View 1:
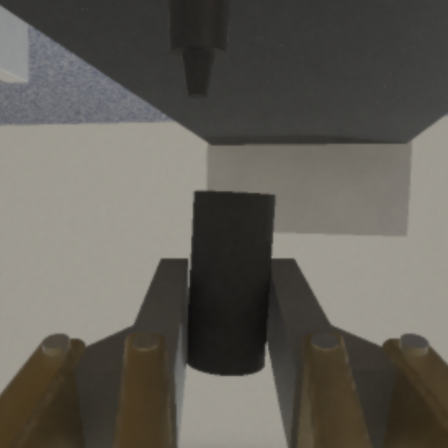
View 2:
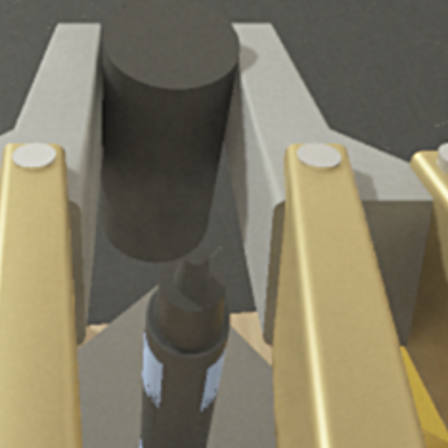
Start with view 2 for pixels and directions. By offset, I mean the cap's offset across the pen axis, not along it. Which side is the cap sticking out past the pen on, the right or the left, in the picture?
left
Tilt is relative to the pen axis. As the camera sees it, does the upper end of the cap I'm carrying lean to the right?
Yes
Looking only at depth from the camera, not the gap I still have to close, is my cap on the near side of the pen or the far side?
It's on the near side.
